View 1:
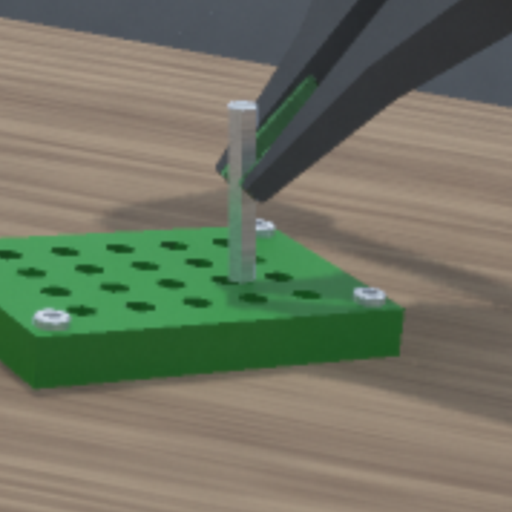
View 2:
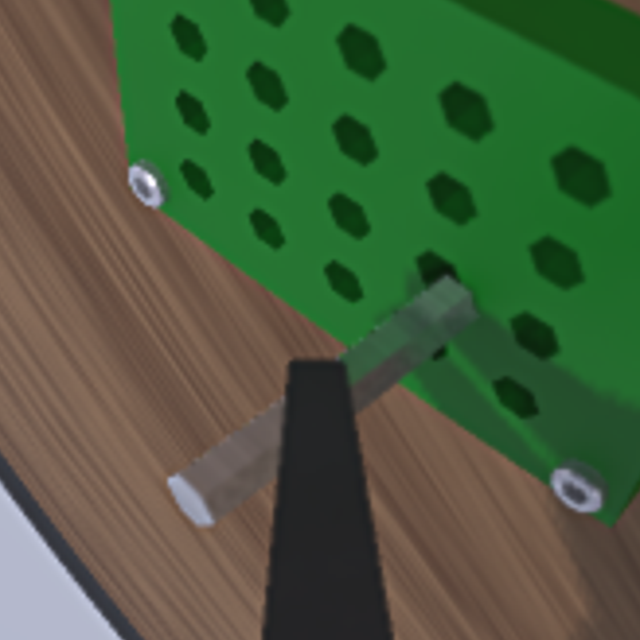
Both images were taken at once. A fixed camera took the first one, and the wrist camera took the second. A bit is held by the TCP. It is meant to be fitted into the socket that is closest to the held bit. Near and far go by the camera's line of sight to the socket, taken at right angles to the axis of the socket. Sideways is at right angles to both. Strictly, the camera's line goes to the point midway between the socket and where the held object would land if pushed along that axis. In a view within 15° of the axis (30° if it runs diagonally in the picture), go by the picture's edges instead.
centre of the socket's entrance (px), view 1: [225, 280]
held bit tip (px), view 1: [241, 280]
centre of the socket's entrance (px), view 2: [438, 274]
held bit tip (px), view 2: [456, 298]
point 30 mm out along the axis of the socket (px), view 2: [243, 451]
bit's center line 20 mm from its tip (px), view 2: [323, 403]
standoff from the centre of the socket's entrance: 0 mm
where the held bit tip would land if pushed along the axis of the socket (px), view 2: [458, 296]
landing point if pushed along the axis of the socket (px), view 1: [241, 281]
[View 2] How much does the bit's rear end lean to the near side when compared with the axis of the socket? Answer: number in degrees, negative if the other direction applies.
0
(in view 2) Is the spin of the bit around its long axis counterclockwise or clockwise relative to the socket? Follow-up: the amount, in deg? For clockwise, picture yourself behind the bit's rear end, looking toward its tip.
0°
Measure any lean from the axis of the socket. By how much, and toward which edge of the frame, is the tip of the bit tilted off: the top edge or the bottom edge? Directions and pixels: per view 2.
5° toward the bottom edge
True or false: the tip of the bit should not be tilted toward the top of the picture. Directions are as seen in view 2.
False
